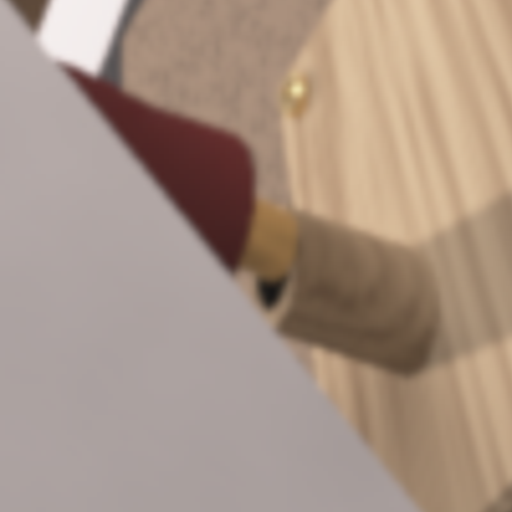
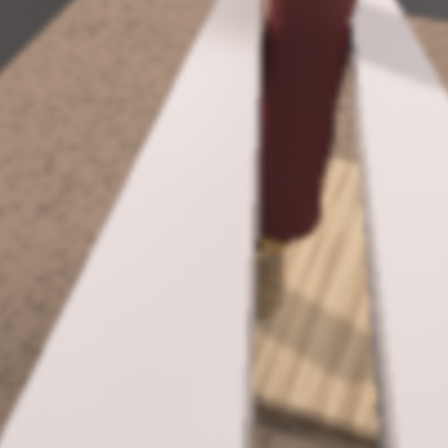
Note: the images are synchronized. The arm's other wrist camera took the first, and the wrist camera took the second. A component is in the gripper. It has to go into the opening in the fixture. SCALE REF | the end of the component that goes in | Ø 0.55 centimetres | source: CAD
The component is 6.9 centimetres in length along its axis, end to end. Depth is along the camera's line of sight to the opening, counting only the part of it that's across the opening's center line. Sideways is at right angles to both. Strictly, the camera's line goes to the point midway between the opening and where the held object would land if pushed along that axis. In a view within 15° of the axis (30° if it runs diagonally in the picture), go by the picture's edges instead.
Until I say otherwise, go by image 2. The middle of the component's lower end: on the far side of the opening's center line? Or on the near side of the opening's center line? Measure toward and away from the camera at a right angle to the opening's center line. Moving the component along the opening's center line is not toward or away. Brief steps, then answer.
Image 2: tip at x=274, y=239, opening at x=254, y=235
Image 1: tip at x=279, y=245, opening at x=273, y=265
Let g be the gap along the axis, d the offset away from image 2's camera, and s the offset to the right in image 2
s ≈ 3.2 mm
In image 2 it looks -0.6 mm out along the axis: 0.76 g + 0.65 d - 0.01 s = -0.6
In image 1 it looks -1.6 mm across the axis (down is positive): -0.51 d - 0.86 s = -1.6
Solving: g = 1.2 mm, d = -2.3 mm
So: near side
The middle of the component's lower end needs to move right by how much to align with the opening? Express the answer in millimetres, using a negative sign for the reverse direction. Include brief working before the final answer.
Tip at x=274, y=239, opening at x=254, y=235
Gap along the axis ≈ 1.2 mm
Pushed straight in, it lands at x=274, y=245
Its miss has a component of 20.2 px right
Scale that way ≈ 6.41 px/mm
Offset = 20.2 / 6.41 = 3.2 mm
So: -3.2
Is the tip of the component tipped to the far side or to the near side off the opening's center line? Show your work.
If it were straight, the component would be seen about 49° from end-on
It's seen about 45° from end-on
Its rear end leans 49 - 45 = 4° to the near side, so its tip points to the far side
So: far side
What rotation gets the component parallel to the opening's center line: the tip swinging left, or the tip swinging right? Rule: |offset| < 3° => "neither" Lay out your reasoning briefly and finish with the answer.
Tip at x=274, y=239
30 mm back along its center line: x=299, y=80
If it were straight, that would be at x=272, y=67
The difference has a component of 26.8 px right
At about 6.77 px/mm, that's 26.8 / 6.77 = 4.0 mm
Its rear end leans asin(4.0 / 30) = 8° that way, so its tip points left
So: right
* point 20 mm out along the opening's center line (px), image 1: x=38, y=186
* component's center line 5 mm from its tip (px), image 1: x=223, y=221
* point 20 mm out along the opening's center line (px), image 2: x=252, y=124
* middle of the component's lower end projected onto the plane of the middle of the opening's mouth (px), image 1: x=293, y=249
